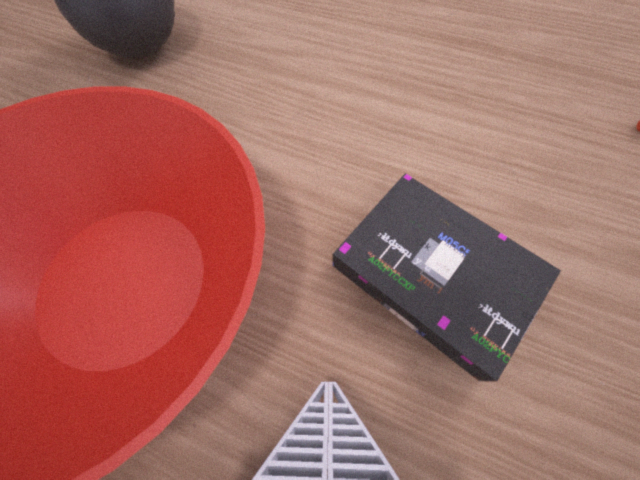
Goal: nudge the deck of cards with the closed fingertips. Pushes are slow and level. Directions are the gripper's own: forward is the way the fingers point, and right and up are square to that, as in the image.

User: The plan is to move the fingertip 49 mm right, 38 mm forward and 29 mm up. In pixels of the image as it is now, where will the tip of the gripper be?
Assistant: [431, 279]

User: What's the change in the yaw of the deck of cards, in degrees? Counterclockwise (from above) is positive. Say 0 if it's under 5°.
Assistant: 0

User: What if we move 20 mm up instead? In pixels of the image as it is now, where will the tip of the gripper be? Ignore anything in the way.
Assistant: [329, 352]

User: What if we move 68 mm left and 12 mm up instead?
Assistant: [165, 362]

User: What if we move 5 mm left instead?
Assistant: [316, 385]
